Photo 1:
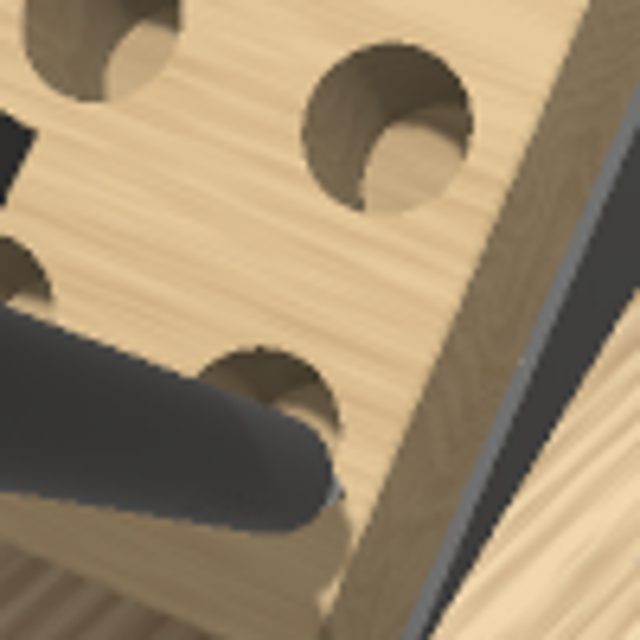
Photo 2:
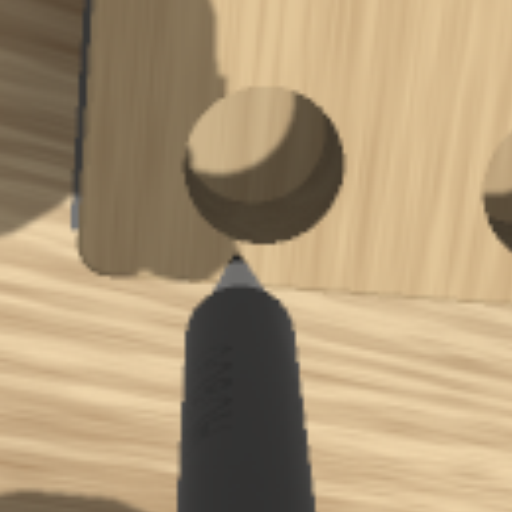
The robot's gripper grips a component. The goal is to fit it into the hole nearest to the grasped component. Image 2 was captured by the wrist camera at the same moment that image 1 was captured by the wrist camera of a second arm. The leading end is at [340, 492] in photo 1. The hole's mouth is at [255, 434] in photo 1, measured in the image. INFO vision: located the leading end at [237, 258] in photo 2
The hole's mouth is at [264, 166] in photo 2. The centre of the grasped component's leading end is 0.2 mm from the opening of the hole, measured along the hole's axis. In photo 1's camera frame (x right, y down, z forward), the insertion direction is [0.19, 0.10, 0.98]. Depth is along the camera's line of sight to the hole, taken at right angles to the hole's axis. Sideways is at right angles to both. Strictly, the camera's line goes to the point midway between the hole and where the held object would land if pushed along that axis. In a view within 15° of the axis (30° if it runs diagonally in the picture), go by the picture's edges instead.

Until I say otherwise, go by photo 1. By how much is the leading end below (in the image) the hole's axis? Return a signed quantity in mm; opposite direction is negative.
2
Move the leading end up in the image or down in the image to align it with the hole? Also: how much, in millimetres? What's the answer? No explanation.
up, 2 mm
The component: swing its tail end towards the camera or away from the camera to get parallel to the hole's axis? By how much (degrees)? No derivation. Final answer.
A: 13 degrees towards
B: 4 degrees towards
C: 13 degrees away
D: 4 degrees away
D
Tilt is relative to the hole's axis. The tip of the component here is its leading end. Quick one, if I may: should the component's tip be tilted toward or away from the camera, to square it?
Toward
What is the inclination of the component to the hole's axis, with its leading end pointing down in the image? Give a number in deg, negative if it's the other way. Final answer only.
-2
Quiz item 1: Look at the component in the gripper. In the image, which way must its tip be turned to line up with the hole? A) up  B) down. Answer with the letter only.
B
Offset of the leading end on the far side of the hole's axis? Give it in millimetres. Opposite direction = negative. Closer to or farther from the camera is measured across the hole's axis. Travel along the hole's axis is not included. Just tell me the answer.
-11
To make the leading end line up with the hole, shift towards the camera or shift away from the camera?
away
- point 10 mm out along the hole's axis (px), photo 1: [223, 420]
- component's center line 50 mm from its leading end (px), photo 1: [195, 453]
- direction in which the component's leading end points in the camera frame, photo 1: [0.14, 0.05, 0.99]
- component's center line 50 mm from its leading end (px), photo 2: [243, 432]
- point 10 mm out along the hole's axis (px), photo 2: [269, 183]
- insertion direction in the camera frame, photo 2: [-0.02, -0.30, 0.95]
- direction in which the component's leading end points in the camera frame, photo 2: [0.02, -0.37, 0.93]
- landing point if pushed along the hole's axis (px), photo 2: [237, 257]
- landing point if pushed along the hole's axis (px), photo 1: [340, 492]
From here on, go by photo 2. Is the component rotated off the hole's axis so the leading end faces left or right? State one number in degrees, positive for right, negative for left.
2
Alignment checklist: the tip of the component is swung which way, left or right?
right
